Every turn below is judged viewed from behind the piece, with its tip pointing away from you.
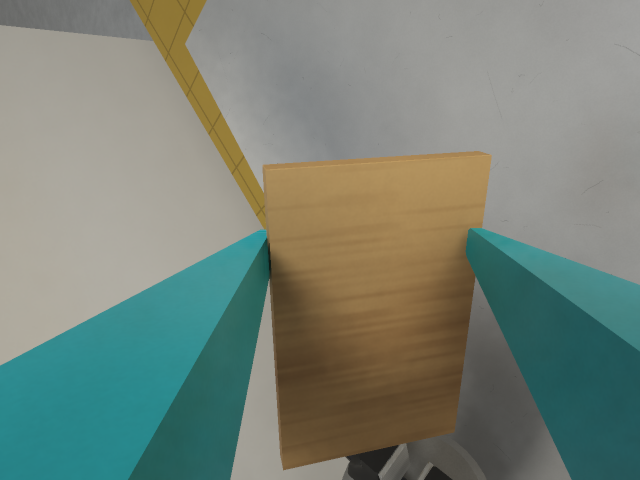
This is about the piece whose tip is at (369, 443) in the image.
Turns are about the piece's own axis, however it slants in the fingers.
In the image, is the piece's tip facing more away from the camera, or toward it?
away
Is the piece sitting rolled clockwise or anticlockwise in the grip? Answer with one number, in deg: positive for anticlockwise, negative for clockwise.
15
